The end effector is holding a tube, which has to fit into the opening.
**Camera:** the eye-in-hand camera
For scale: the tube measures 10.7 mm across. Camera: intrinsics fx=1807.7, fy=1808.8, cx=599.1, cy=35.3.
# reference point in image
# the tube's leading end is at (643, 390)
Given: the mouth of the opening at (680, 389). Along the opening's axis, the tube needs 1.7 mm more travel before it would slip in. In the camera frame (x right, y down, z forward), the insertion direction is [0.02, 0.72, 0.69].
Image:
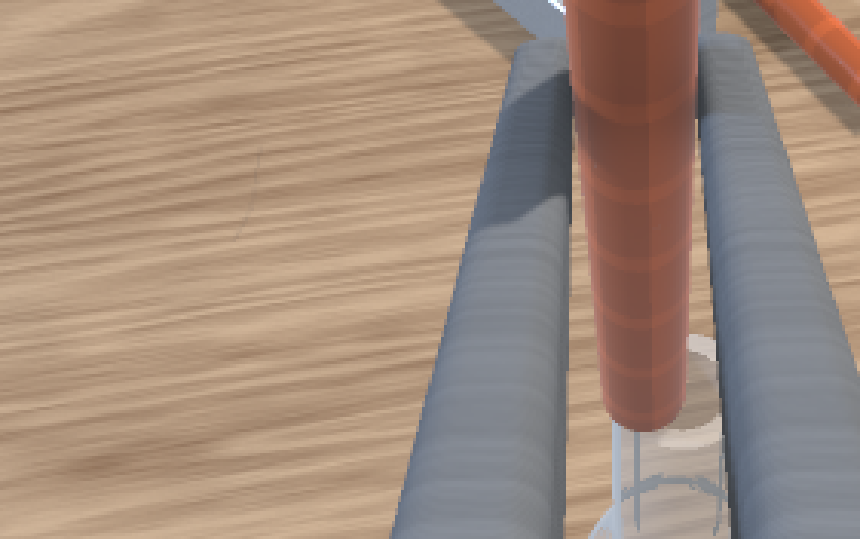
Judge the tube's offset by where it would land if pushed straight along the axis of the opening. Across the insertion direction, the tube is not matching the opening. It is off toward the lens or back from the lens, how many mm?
Toward the lens, 1.5 mm.
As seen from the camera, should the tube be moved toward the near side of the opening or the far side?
far
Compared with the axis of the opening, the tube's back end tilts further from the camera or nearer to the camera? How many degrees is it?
17° nearer
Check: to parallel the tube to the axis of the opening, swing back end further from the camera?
Yes
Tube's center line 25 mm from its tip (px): (641, 321)
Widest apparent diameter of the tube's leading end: 85 px
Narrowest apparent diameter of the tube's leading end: 82 px
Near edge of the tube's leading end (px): (642, 431)
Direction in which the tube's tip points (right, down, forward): [0.03, 0.48, 0.87]
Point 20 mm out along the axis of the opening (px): (683, 291)
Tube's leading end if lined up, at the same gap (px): (680, 381)
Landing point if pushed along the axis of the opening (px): (643, 398)
